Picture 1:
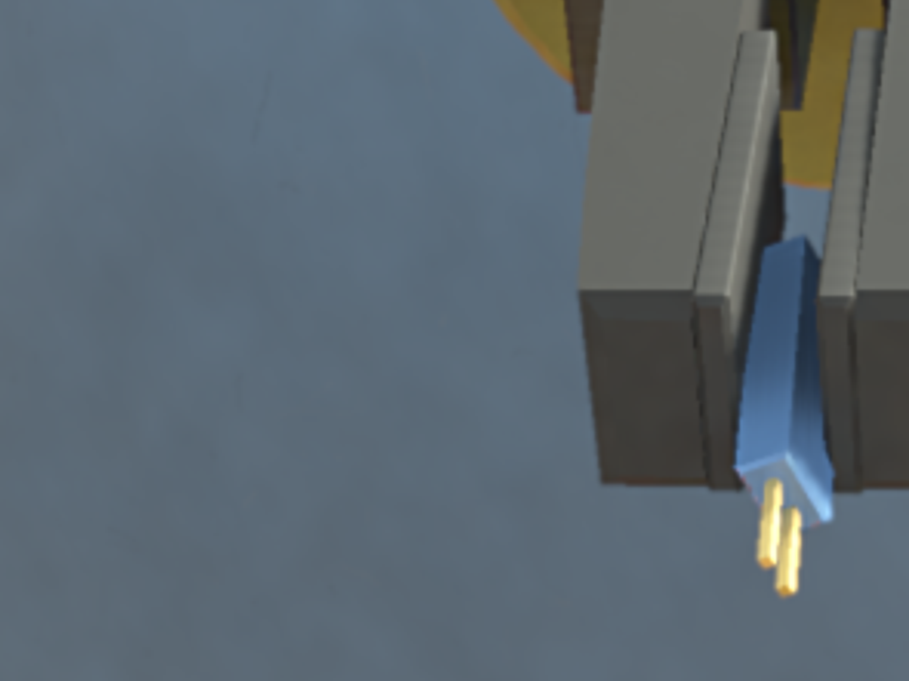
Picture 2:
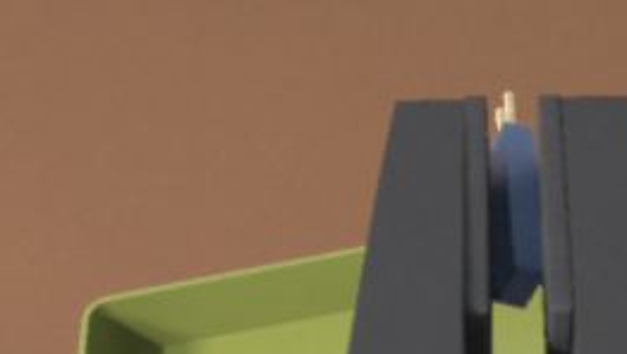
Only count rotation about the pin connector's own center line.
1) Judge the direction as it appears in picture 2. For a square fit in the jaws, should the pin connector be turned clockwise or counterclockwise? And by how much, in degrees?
22° counterclockwise
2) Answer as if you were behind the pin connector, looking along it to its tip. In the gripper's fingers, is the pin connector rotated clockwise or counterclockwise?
Clockwise
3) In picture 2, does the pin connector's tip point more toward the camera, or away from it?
Away
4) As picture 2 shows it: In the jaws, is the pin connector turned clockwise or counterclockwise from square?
Clockwise
